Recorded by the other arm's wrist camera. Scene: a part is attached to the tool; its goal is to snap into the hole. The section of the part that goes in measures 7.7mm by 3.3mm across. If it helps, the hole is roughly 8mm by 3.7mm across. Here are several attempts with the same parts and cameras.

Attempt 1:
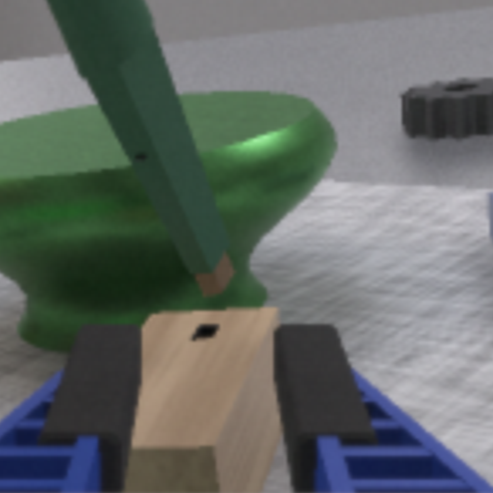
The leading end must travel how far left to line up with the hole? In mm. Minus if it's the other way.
4
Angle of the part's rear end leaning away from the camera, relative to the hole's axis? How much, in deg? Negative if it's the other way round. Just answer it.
-18
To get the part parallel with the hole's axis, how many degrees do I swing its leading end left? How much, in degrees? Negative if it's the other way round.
14
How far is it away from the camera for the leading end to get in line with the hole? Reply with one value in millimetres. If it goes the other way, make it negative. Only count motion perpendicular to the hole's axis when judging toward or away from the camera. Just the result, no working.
4
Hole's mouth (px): (205, 331)

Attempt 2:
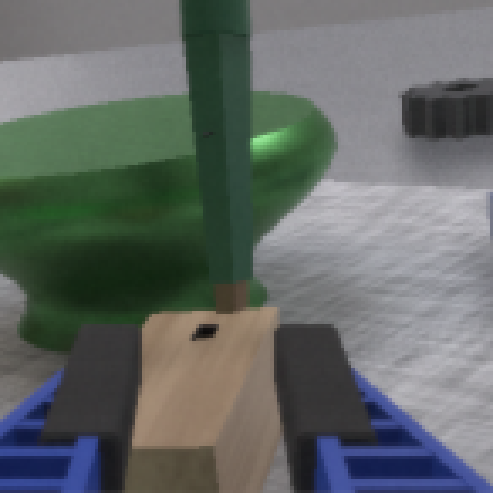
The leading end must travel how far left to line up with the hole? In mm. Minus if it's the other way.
5
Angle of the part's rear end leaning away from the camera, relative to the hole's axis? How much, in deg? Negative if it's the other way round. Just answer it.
11
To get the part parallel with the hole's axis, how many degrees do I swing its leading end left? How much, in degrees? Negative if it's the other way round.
-4
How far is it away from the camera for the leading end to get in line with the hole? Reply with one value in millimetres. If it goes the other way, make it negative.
4
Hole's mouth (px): (205, 331)

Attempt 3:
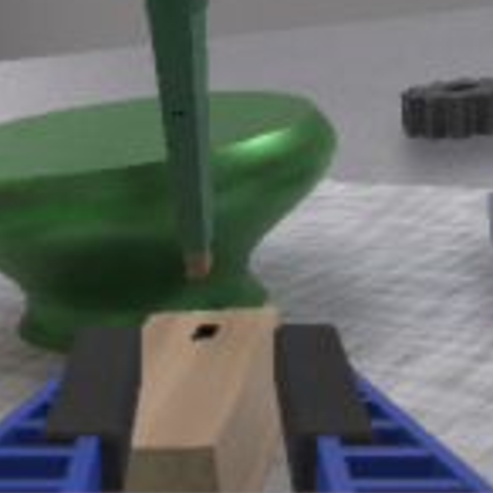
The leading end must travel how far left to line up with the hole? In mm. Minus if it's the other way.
0
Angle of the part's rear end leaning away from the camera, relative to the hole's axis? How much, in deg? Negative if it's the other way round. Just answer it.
-7
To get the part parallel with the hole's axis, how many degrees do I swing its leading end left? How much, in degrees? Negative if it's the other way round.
-3
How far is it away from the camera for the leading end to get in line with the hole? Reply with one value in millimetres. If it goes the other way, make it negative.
-5
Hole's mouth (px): (205, 331)

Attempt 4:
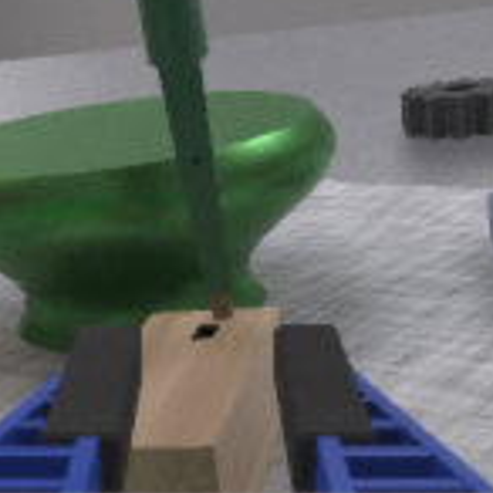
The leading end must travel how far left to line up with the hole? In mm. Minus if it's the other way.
3
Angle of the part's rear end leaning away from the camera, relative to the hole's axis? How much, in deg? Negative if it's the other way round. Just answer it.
-8
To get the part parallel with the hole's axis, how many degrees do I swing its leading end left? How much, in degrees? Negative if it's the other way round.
2
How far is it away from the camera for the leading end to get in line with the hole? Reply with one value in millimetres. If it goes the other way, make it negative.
1
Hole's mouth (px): (205, 331)

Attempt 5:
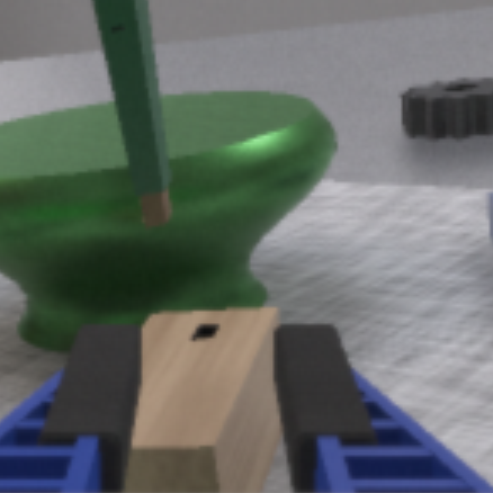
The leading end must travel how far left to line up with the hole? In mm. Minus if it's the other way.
-5
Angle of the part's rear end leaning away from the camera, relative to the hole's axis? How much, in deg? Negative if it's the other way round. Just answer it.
-1
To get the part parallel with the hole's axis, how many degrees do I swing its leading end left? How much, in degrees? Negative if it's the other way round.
2
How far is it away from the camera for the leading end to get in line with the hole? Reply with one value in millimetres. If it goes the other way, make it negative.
16
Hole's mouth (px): (205, 331)

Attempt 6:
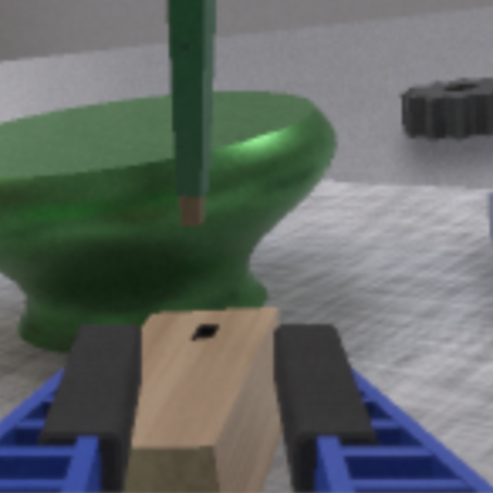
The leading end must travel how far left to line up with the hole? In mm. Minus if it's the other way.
0
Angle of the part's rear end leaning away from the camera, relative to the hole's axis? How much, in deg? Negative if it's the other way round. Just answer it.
3
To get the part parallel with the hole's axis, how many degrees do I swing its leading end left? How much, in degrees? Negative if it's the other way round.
-7
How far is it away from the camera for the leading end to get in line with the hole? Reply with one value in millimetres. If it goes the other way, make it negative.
-6
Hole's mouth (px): (205, 331)

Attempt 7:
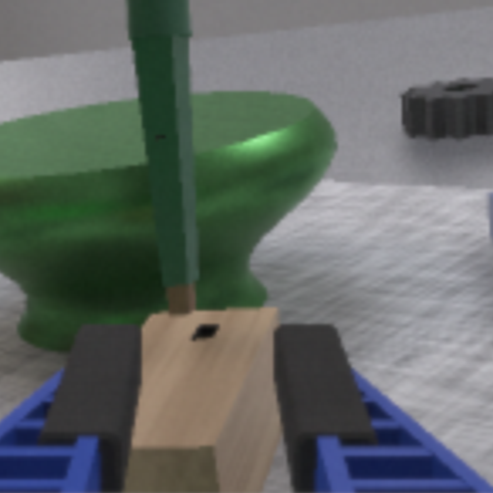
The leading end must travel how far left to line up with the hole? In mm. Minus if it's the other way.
-3
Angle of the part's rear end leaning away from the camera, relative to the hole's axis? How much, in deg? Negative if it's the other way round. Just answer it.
8
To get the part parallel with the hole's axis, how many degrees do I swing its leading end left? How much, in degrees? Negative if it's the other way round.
-3
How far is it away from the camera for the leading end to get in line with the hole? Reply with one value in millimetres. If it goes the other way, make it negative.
4
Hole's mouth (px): (205, 331)

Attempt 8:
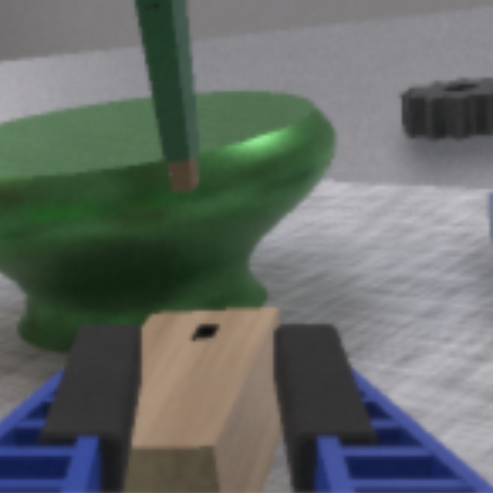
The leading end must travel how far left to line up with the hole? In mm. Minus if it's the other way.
0
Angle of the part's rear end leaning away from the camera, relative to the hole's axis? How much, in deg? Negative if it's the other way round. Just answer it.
0
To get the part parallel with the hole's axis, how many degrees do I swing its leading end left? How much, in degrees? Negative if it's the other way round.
0
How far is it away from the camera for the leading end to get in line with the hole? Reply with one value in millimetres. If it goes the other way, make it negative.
0
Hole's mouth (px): (205, 331)
